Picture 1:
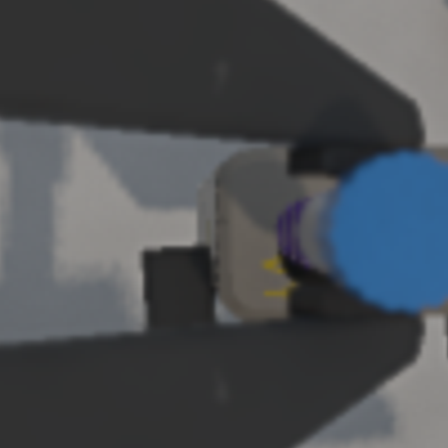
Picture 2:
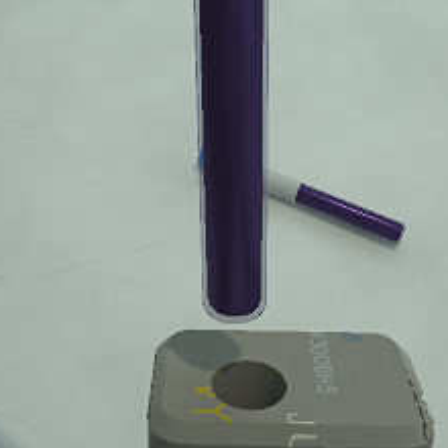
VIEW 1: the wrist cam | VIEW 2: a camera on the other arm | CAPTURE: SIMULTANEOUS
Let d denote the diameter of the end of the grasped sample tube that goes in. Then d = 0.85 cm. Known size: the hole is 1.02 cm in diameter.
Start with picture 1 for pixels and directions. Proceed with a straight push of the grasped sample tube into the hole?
No. Shift the grasped sample tube 0.22 cm to the right and 0.29 cm toward the bottom of the picture. Then slide it straight in.
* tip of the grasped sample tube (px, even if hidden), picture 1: (308, 231)
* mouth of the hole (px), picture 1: (316, 252)
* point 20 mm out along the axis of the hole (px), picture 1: (334, 255)
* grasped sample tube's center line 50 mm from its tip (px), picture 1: (349, 231)
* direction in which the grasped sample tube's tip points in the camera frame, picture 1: [-0.10, 0.00, 0.99]
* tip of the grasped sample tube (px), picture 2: (234, 307)
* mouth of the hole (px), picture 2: (248, 384)
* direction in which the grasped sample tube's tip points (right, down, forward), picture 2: [0.03, 0.93, 0.38]
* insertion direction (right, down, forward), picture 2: [0.00, 0.93, 0.38]
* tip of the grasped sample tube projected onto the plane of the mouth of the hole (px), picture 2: (233, 370)
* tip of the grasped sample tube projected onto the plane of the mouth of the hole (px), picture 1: (300, 231)

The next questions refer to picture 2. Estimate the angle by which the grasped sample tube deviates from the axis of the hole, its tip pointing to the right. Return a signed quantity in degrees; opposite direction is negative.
2

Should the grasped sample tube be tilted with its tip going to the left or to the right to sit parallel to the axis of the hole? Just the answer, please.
left
